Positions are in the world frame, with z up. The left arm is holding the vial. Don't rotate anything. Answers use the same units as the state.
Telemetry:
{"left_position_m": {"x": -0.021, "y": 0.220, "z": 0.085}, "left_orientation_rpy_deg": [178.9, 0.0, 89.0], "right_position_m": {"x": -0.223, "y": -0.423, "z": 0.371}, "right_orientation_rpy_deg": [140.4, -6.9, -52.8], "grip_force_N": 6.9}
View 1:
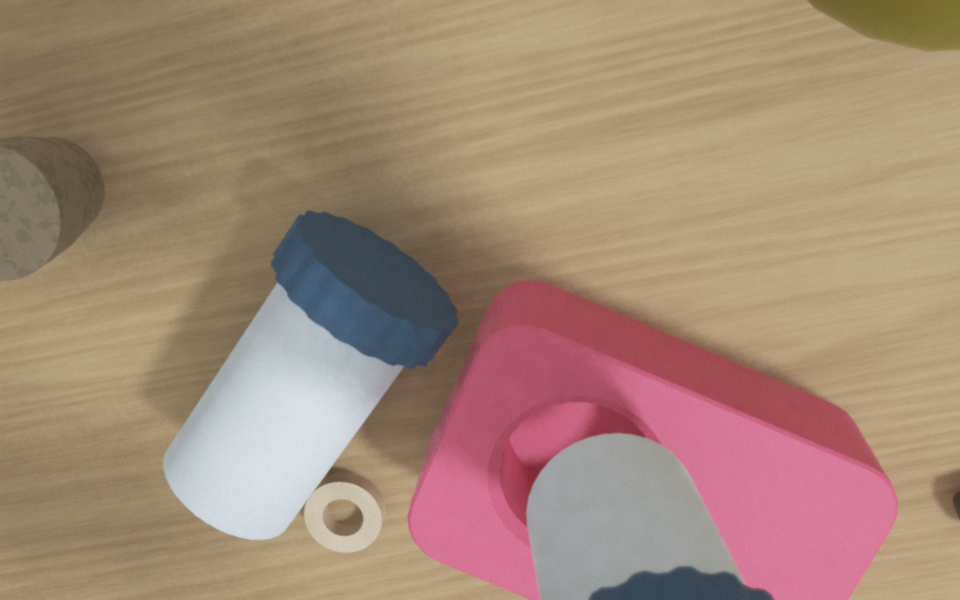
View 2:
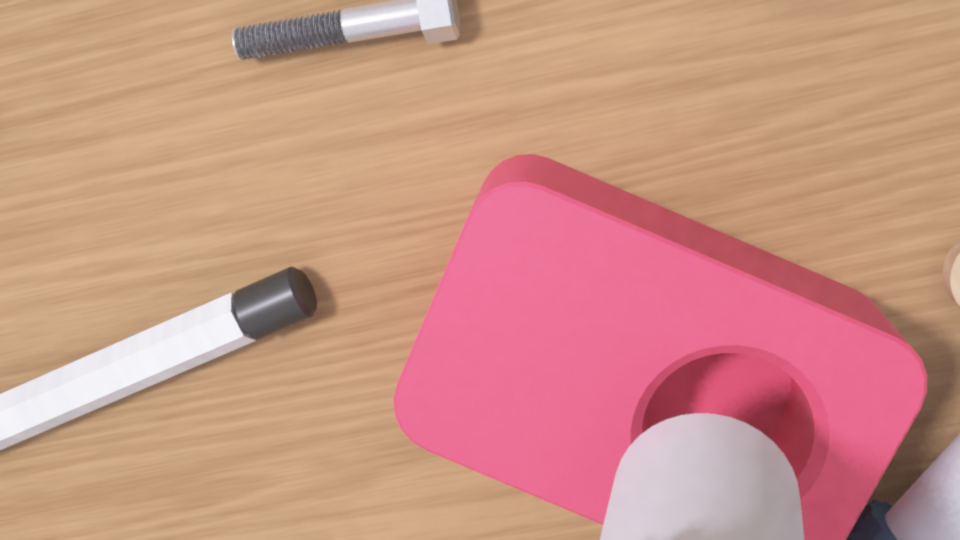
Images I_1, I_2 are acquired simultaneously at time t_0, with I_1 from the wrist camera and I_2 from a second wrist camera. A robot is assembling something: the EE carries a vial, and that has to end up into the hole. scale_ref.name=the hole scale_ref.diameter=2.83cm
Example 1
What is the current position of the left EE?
{"x": -0.021, "y": 0.220, "z": 0.085}
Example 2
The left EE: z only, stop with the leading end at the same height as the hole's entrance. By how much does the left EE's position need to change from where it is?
{"x": 0.000, "y": 0.000, "z": -0.016}
